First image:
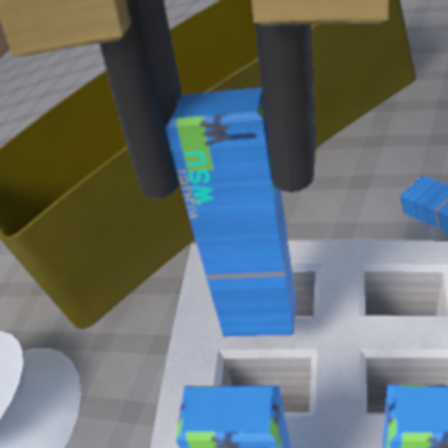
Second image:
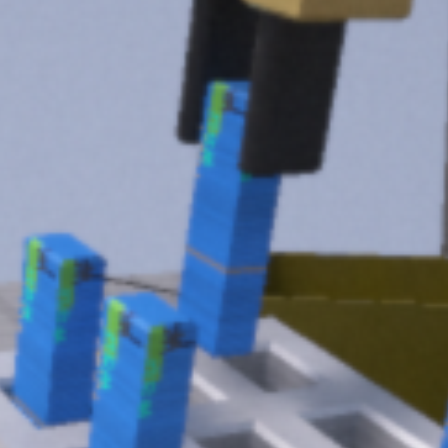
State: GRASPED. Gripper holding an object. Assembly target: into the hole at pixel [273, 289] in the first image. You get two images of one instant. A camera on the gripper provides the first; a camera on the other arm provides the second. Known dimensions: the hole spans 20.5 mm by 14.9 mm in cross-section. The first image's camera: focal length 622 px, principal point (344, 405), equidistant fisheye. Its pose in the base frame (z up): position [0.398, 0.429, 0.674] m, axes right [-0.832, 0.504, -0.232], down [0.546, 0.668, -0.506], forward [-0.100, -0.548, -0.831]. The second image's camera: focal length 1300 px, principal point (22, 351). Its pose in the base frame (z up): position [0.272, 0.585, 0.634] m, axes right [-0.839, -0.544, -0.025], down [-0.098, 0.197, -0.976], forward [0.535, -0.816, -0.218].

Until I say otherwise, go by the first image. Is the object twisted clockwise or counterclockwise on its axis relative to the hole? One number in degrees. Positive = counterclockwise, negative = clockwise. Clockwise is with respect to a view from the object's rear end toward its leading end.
0
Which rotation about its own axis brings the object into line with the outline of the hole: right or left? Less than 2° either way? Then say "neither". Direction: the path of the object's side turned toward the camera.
neither
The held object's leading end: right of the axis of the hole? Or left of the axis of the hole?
left
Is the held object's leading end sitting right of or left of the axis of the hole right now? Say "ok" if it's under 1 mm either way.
left
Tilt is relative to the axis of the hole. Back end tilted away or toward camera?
away
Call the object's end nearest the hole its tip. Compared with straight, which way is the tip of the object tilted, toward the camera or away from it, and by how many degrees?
Toward the camera, 2°
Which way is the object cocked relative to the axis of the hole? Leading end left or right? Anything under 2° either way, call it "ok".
ok
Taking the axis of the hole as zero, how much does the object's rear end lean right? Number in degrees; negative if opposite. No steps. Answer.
-1
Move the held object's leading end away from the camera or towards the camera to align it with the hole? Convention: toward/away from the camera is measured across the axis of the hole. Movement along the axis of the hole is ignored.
away
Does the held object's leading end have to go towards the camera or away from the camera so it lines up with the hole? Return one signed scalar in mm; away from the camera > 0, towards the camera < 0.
15.2
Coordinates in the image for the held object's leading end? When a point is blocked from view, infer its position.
(260, 321)
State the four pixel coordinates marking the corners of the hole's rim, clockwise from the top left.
(236, 269), (315, 267), (313, 312), (229, 313)
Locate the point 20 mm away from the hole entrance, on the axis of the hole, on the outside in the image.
(264, 231)
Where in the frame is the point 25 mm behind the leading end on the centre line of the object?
(243, 239)
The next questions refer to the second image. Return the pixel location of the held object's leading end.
(212, 344)
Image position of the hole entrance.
(269, 365)
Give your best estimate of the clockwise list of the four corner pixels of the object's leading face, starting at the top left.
(179, 334), (210, 331), (245, 354), (214, 358)
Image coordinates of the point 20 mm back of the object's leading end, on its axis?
(225, 257)
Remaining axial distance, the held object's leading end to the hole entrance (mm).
6.8 mm
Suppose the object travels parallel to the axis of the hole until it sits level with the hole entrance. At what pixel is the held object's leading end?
(208, 372)
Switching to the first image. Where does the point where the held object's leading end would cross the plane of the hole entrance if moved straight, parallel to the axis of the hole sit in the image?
(264, 339)
